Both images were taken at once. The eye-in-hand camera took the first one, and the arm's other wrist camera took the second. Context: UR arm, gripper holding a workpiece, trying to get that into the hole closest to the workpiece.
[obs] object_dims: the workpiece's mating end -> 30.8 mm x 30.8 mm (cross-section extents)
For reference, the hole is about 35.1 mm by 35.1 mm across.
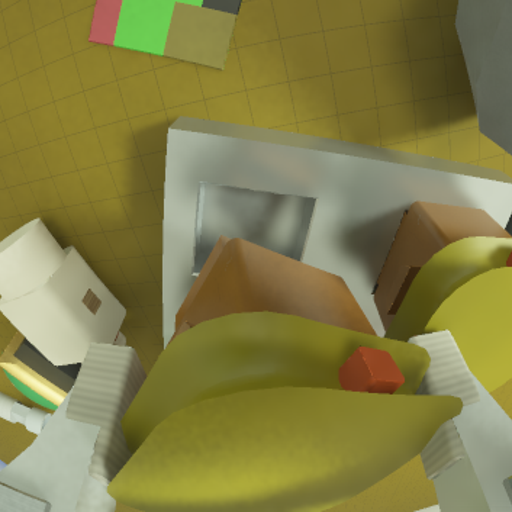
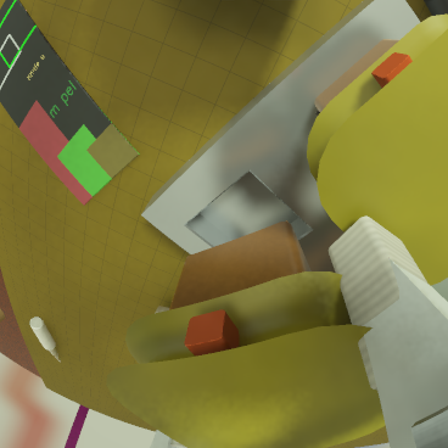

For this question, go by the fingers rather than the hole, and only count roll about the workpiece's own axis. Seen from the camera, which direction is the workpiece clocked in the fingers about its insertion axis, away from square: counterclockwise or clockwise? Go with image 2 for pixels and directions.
clockwise
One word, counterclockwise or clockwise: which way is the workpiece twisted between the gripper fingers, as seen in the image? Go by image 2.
clockwise
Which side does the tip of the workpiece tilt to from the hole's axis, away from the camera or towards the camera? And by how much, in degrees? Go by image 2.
10 degrees away
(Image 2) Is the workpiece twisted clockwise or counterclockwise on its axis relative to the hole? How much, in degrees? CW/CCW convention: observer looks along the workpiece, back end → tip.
20 degrees clockwise
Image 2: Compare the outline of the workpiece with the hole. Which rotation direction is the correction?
Counterclockwise
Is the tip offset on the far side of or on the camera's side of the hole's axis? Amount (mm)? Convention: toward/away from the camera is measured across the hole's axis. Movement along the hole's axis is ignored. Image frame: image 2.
5.4 mm to the far side
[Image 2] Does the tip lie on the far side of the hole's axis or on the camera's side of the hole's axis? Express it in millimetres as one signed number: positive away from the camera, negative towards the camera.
5.4
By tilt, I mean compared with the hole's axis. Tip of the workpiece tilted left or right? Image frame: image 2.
Left
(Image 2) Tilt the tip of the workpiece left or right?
Right
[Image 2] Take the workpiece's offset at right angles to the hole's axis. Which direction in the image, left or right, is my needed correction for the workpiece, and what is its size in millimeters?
Left, 5.3 mm
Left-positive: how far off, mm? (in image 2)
-5.3 mm
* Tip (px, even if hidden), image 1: (245, 292)
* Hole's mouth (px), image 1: (250, 240)
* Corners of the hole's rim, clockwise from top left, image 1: (200, 183), (316, 200), (292, 287), (193, 273)
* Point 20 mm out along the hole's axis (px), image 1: (248, 281)
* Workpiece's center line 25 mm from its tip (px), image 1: (257, 356)
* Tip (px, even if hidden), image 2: (261, 269)
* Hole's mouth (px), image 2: (248, 228)
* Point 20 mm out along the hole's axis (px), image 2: (245, 264)
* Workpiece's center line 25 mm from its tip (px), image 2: (264, 319)
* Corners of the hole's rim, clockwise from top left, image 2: (185, 225), (249, 171), (311, 229), (247, 272)
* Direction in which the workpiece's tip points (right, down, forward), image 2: [0.01, -0.24, 0.97]
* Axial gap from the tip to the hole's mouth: 16.6 mm
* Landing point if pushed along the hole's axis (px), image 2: (261, 239)
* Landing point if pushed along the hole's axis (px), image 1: (247, 259)
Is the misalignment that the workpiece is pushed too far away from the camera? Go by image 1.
Yes
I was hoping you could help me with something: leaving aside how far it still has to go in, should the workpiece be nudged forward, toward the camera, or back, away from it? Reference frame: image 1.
forward
